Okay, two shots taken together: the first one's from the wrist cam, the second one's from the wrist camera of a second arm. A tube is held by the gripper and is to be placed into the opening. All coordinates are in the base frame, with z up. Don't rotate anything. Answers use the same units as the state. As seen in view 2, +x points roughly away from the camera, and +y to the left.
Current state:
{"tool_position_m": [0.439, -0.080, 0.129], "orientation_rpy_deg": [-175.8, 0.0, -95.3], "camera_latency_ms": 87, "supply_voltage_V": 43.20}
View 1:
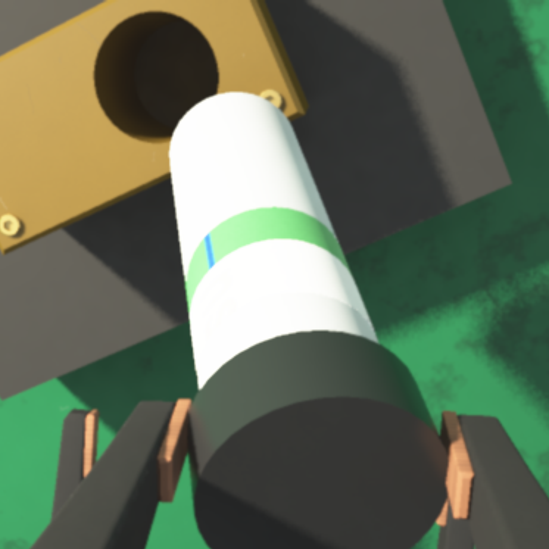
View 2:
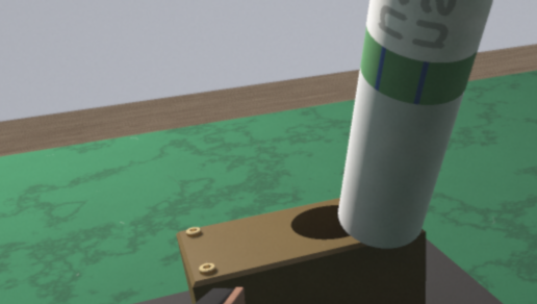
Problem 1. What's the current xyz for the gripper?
[0.439, -0.080, 0.129]
